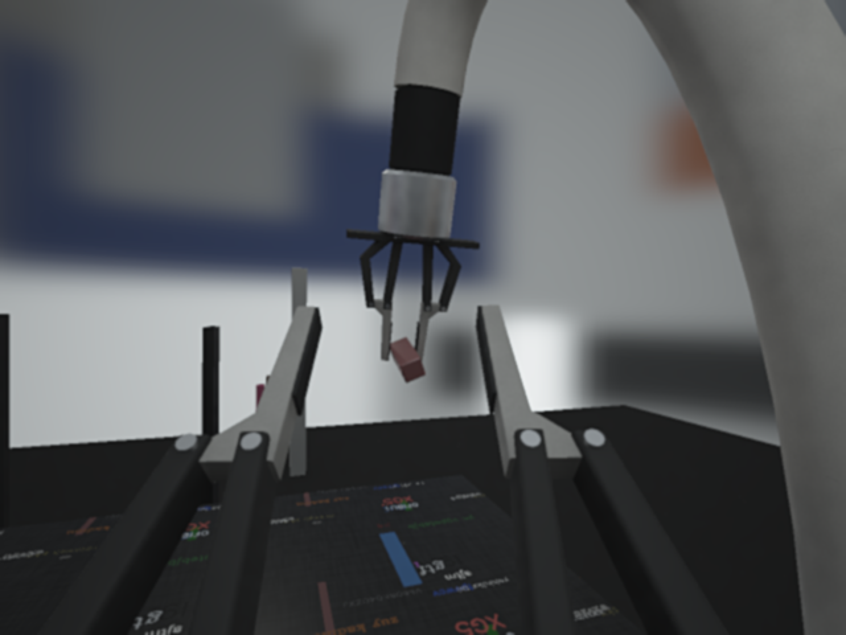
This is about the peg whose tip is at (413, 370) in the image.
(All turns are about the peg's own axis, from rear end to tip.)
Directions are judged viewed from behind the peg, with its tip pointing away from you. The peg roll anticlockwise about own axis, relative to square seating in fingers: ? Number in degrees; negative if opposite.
-23
